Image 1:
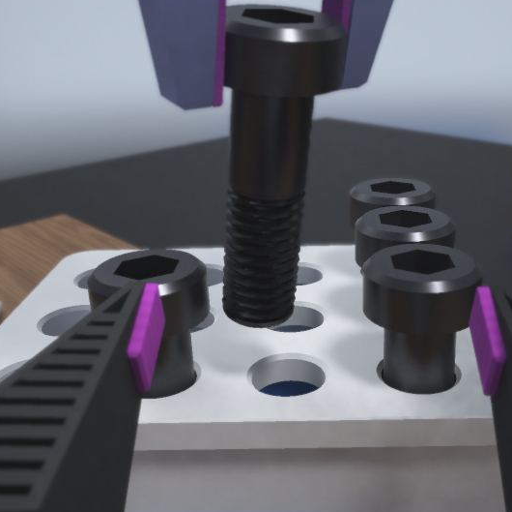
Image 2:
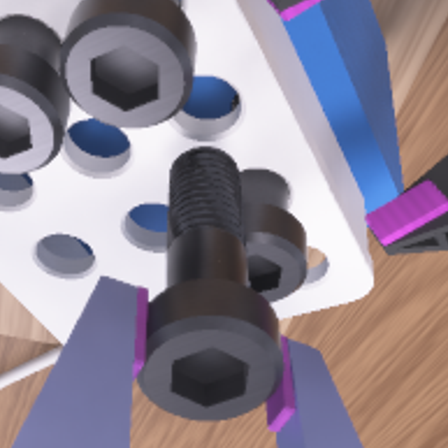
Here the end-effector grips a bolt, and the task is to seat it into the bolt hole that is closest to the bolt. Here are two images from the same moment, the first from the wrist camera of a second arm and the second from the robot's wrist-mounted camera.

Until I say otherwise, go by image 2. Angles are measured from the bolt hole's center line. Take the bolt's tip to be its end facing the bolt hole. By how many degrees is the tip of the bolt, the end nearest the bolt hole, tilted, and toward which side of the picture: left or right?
4° to the left

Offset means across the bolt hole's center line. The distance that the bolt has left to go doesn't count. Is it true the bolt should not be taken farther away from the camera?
Yes

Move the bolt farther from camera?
No

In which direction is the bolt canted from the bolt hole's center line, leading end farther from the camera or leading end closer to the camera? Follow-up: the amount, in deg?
Farther, 10°

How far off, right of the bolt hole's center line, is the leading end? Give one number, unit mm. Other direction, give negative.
1.4

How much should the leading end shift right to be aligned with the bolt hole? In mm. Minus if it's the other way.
-1.4
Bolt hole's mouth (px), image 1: (288, 373)
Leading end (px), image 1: (258, 308)
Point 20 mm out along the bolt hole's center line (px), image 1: (285, 291)
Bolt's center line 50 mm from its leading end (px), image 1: (273, 82)
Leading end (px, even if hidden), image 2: (204, 176)
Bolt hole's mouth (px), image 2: (204, 109)
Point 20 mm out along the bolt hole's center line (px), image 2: (198, 168)
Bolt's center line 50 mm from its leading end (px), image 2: (208, 329)
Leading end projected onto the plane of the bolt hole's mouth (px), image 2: (208, 132)
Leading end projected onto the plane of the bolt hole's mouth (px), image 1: (261, 369)

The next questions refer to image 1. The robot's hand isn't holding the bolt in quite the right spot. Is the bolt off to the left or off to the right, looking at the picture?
It's off to the left.

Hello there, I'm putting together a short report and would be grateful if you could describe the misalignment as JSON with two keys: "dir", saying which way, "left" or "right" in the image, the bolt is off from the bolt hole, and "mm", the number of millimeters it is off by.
{"dir": "left", "mm": 6.0}

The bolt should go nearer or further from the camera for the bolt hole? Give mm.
Nearer, 2.5 mm.

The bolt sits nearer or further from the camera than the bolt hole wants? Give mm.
Further, 2.5 mm.
